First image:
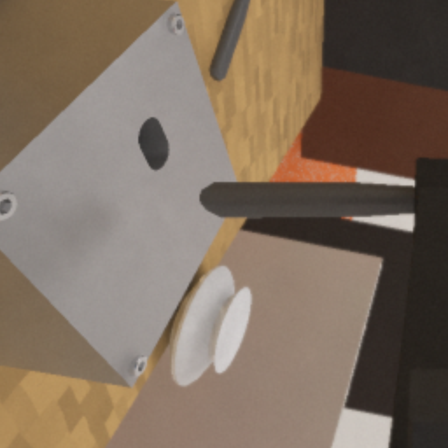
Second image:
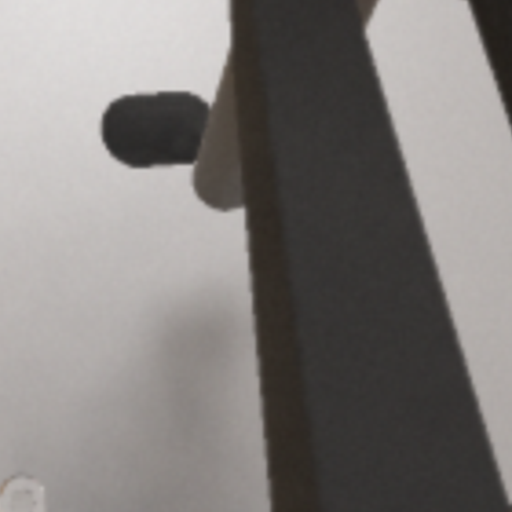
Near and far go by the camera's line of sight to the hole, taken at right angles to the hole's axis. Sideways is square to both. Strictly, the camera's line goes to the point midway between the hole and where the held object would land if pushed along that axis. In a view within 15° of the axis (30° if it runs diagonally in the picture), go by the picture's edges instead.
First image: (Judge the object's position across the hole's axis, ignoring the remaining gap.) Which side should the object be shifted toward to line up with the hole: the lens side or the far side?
the far side
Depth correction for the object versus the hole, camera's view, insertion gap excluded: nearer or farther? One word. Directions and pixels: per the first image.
farther
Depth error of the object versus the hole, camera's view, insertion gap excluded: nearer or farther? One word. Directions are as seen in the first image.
nearer
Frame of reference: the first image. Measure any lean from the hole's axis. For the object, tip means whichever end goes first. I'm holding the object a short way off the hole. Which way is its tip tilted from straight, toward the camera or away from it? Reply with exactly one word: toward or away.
toward
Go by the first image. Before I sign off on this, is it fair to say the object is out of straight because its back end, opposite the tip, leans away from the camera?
Yes
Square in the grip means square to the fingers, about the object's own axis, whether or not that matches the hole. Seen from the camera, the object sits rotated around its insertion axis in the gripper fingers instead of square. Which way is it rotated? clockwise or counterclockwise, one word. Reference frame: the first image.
counterclockwise
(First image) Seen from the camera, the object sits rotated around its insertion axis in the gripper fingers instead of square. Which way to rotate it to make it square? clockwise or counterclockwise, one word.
clockwise
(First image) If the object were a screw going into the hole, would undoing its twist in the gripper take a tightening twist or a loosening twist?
It would take a tightening twist of 19 degrees.
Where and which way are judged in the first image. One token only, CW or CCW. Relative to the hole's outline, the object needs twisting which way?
CW
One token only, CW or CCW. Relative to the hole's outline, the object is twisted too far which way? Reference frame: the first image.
CCW
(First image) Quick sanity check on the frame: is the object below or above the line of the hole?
Below
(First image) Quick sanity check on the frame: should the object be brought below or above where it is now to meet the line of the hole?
Above
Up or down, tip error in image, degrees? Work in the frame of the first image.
Down 8°
